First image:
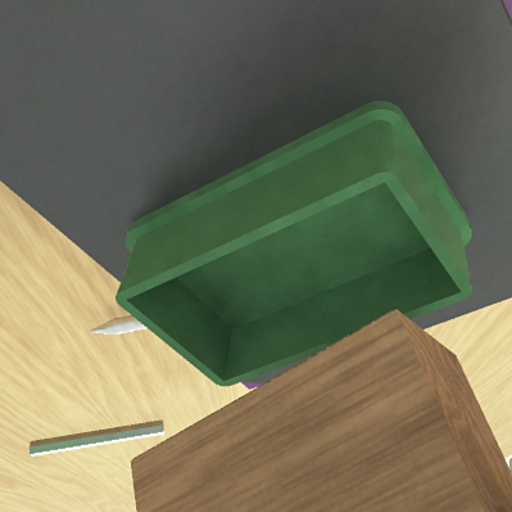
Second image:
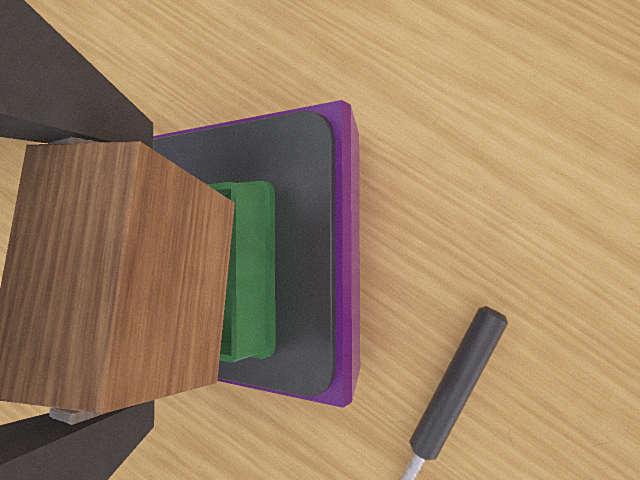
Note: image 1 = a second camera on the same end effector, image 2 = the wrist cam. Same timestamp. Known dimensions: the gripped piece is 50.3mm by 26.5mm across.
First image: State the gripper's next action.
Tilt the gripped piece's back end 19 degrees left and 10 degrees closer to the camera, pivoting on its leading end. Move the gripped piece 2.6 mm left and 10.0 mm closer to the camera. Then guide it straight in.

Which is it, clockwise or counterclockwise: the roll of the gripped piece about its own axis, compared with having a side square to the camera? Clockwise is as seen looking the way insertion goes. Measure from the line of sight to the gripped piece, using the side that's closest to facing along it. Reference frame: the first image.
counterclockwise
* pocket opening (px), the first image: (292,295)
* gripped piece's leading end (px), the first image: (300,403)
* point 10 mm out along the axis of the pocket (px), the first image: (289,341)
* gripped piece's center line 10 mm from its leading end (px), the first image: (317,461)
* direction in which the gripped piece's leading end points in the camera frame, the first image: [-0.32, -0.74, 0.59]
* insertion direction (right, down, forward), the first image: [0.00, -0.65, 0.76]
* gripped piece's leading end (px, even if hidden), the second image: (184,287)
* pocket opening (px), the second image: (198,270)
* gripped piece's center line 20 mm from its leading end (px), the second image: (143,281)
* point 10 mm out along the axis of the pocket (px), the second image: (174,272)
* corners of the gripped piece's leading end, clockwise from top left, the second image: (155,204), (233,204), (216,380), (133,372)
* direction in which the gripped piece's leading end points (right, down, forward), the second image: [0.22, 0.18, 0.96]
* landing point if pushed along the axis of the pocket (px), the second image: (220,283)
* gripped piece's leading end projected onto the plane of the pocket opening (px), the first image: (304,333)

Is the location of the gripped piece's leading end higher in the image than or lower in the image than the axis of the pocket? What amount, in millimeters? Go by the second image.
4.8 mm lower

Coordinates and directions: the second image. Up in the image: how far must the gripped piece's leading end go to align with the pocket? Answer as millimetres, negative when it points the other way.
4.8

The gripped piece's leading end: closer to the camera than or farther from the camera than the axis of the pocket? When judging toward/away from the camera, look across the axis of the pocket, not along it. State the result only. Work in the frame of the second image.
closer
